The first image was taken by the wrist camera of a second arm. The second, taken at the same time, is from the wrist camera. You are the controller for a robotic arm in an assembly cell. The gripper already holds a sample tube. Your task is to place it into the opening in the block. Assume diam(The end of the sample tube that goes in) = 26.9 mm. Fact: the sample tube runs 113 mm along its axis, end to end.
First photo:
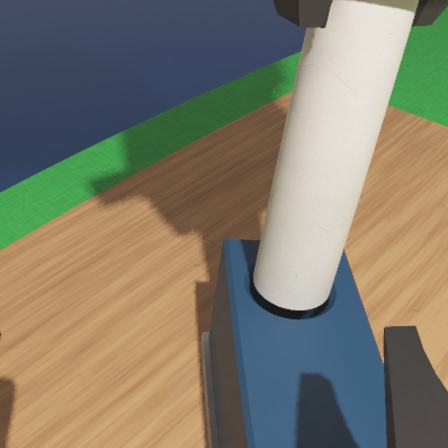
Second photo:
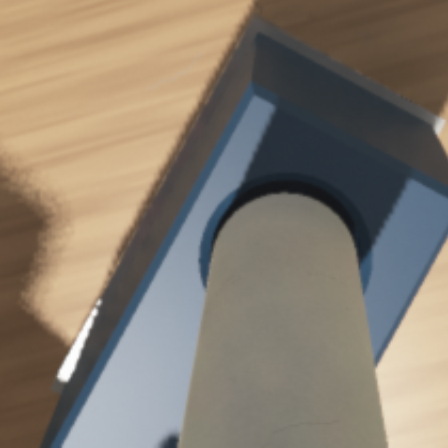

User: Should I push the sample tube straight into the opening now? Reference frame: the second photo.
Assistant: Yes. It's lined up and straight, so slide it straight in.
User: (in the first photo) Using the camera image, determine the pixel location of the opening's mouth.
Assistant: (290, 285)
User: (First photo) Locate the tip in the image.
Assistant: (291, 284)
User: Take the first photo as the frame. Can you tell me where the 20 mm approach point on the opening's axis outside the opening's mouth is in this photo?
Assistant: (302, 240)
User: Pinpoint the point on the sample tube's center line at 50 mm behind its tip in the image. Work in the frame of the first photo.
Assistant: (323, 160)
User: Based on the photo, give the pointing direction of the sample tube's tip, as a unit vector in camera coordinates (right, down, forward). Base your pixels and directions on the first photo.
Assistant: [-0.22, 0.82, 0.52]
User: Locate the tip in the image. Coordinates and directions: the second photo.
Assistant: (284, 263)
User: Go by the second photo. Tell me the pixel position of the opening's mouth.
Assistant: (285, 258)
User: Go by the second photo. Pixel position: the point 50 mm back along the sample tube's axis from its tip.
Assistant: (283, 401)
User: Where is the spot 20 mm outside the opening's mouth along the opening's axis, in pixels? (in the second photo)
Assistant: (286, 303)
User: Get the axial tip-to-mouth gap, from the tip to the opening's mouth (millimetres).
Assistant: 1 mm
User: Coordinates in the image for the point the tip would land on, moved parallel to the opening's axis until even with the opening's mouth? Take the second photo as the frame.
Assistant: (284, 261)
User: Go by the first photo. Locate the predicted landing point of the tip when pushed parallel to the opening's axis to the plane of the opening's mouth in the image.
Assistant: (290, 286)
